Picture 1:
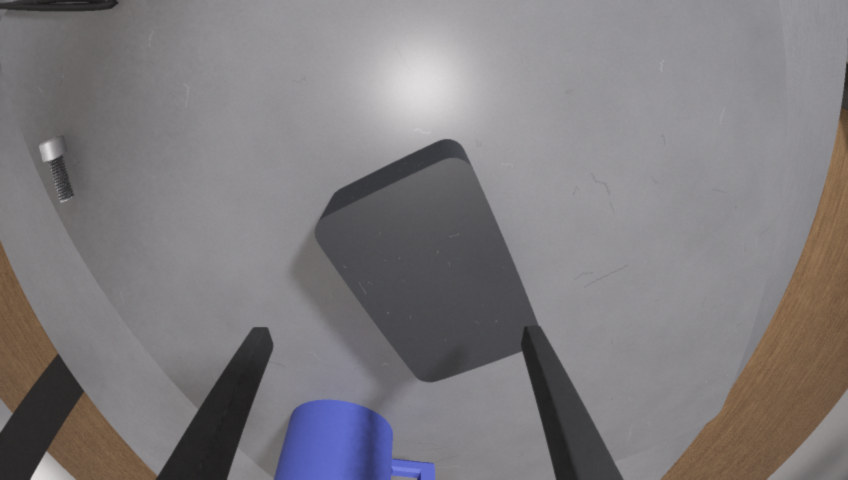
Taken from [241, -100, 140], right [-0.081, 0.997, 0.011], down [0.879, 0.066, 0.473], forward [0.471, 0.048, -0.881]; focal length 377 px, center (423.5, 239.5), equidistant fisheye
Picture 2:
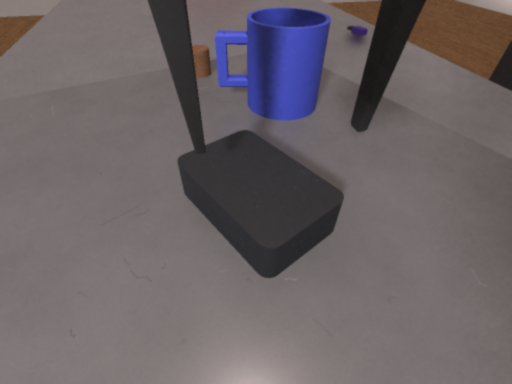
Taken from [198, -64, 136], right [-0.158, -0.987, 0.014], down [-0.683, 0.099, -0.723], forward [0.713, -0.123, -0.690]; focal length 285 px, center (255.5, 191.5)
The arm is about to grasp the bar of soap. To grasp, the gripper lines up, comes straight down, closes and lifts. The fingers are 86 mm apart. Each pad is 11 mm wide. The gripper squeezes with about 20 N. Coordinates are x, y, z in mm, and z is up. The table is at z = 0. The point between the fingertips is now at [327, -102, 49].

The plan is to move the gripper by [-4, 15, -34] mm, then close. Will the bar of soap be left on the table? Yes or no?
No

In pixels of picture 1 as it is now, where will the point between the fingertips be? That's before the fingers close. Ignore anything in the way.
[436, 276]

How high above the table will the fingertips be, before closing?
16 mm

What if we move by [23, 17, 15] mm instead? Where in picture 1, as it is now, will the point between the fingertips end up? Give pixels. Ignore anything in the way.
[440, 419]

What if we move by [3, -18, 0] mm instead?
[339, 341]
